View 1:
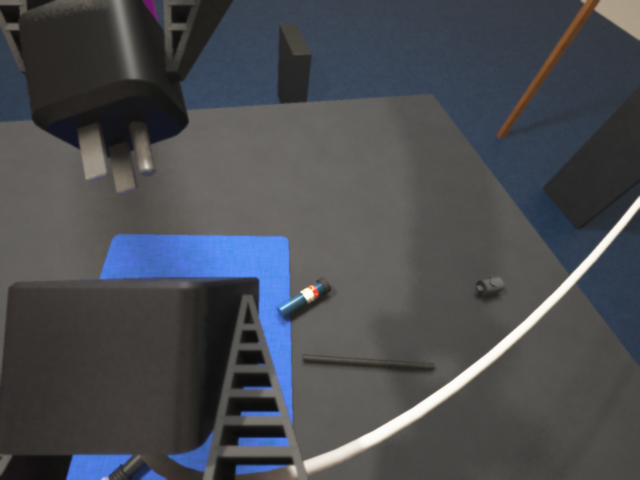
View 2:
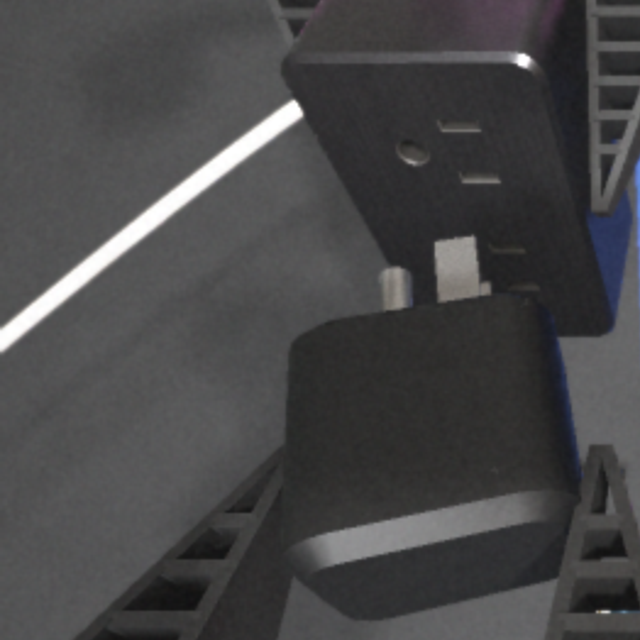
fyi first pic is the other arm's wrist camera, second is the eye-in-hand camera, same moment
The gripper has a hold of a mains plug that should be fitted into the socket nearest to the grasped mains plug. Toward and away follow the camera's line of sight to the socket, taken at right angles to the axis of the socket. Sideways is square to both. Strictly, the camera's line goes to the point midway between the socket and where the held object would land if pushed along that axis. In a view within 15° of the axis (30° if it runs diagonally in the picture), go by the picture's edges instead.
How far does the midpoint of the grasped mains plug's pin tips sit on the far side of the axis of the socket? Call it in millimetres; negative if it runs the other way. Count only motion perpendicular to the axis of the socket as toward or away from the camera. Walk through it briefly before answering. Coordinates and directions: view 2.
View 2: tip at (432, 268), socket at (443, 152)
View 1: tip at (129, 179), socket at (144, 280)
Let g be the gap along the axis, d the offset away from view 2's camera, and s the offset to the right in view 2
s ≈ 5.1 mm
In view 2 it looks 19.0 mm out along the axis: 0.71 g + 0.7 d - 0.01 s = 19.0
In view 1 it looks 29.9 mm out along the axis: 1.0 g + 0.01 d + 0.02 s = 29.9
Solving: g = 29.8 mm, d = -3.0 mm
So: -3.0
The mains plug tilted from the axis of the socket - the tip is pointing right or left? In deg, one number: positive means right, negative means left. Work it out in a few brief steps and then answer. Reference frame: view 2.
Tip at (432, 268)
50 mm back along its center line: (451, 546)
If it were straight, that would be at (333, 547)
The difference has a component of 111.0 px right
At about 7.78 px/mm, that's 111.0 / 7.78 = 14.3 mm
Its tail end leans asin(14.3 / 50) = 17° that way, so its tip points left
So: -17
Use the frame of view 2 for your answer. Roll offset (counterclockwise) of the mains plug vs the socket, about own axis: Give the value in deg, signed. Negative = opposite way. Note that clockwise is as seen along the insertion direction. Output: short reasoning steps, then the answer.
Across its tip, its midline runs from (381, 276) to (482, 261)
Matched to the socket, that would run from (382, 279) to (481, 258)
So it's rolled about 6° clockwise
So: -6
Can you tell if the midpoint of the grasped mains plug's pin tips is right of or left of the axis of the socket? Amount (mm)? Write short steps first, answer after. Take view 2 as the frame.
Tip at (432, 268), socket at (443, 152)
Gap along the axis ≈ 29.8 mm
Pushed straight in, it lands at (473, 152)
Its miss has a component of 28.6 px right
Scale that way ≈ 5.66 px/mm
Offset = 28.6 / 5.66 = 5.1 mm
So: 5.1 mm right
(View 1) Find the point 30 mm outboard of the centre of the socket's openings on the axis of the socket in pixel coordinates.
(149, 179)
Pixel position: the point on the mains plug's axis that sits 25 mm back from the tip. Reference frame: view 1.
(115, 106)
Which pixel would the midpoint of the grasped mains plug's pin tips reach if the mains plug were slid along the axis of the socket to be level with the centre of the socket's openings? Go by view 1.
(124, 280)
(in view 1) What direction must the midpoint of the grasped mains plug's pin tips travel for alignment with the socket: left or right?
Right
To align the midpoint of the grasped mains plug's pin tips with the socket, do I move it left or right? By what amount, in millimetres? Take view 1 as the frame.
5.2 mm right
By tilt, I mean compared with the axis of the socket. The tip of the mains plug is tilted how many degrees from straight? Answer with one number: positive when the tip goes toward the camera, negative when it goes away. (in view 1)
+13°
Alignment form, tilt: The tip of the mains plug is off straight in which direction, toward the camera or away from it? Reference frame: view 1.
The tip is off straight by 13° toward the camera.
